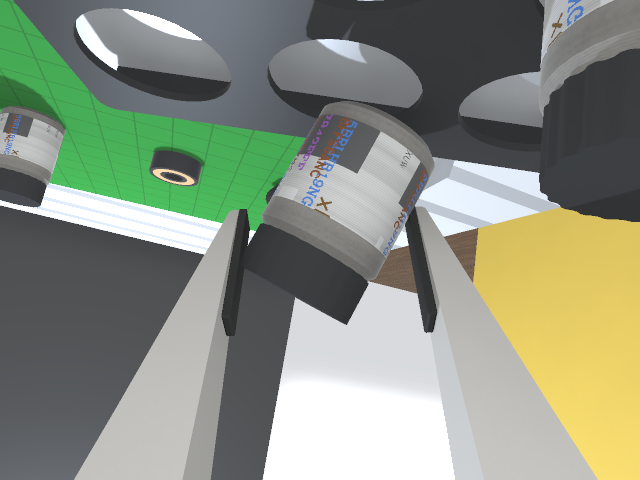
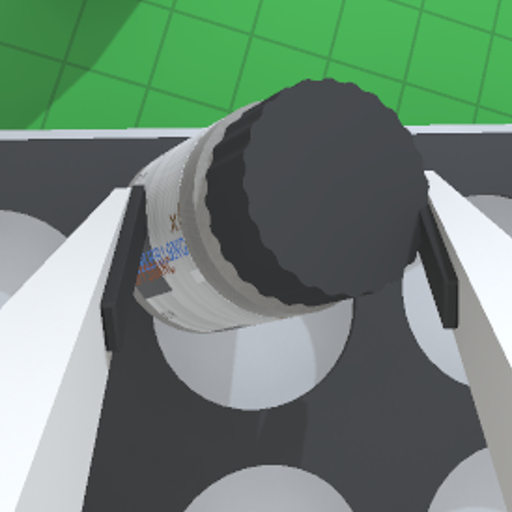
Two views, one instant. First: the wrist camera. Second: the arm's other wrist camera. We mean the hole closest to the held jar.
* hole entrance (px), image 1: [343, 88]
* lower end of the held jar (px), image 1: [380, 135]
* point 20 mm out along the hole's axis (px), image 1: [331, 162]
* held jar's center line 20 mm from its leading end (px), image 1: [345, 198]
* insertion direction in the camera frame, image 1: [0.16, -0.96, 0.24]
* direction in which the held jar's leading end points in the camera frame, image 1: [0.48, -0.87, 0.13]
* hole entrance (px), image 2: [256, 303]
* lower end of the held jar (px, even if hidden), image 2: [198, 240]
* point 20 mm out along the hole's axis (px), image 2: [274, 301]
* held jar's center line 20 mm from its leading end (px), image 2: [248, 221]
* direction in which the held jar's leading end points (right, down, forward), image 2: [-0.53, 0.28, 0.80]
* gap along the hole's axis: 5 mm
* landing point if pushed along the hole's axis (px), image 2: [195, 243]
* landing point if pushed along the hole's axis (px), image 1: [383, 117]
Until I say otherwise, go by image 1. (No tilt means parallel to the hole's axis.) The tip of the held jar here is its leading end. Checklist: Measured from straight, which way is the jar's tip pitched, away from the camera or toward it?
The tip is pitched 5° toward the camera.
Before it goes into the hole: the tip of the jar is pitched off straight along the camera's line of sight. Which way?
Toward the lens
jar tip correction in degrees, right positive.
-19
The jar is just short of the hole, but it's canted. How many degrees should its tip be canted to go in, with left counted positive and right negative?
+19°
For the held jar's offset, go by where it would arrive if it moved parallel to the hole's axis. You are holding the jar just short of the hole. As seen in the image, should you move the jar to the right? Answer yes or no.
No
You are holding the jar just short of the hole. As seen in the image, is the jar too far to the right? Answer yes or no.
Yes
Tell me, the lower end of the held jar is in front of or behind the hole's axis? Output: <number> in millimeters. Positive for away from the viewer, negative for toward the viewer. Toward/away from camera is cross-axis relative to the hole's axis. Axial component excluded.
12
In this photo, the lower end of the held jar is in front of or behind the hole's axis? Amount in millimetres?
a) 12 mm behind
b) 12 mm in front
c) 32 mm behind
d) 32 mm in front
a
